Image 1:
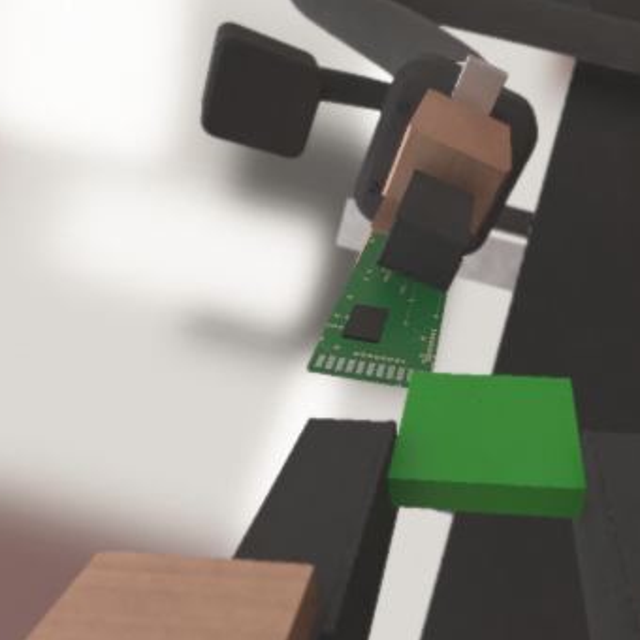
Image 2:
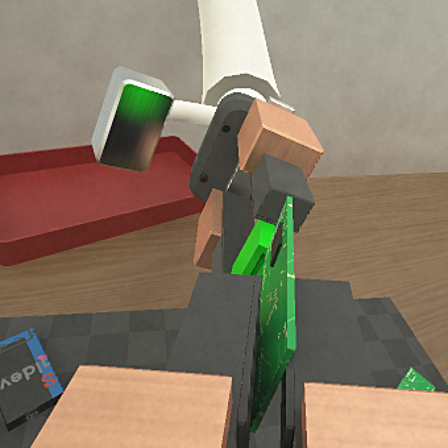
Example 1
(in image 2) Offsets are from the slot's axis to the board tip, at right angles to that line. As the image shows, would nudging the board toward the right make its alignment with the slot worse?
Yes
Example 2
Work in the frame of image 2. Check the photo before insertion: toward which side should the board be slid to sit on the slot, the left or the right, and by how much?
The left, 8 mm
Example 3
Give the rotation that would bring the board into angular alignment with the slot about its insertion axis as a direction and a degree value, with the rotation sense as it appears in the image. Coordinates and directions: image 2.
clockwise 8.8 deg
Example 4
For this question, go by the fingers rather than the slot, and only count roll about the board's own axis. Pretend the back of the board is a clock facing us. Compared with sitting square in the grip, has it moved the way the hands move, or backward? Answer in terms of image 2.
It has moved the way the hands move, 14.9°.
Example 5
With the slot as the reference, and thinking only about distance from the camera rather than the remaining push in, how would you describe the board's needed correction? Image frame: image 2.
Further from the camera
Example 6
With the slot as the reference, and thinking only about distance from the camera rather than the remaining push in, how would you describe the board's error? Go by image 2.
Closer to the camera than the target
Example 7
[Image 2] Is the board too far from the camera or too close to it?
Too close to the camera, by 22 mm.
